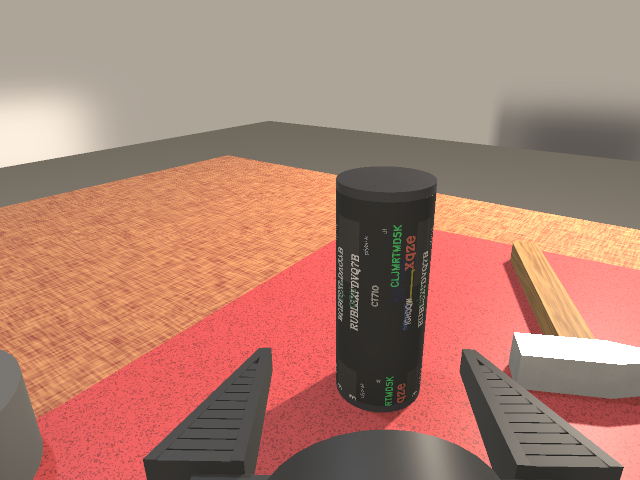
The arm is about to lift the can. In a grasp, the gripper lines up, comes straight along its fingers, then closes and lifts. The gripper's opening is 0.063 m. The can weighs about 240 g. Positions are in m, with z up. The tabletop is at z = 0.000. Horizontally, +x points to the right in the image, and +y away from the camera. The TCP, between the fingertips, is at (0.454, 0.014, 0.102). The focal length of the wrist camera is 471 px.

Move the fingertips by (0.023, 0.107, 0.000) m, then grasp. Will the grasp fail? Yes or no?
No
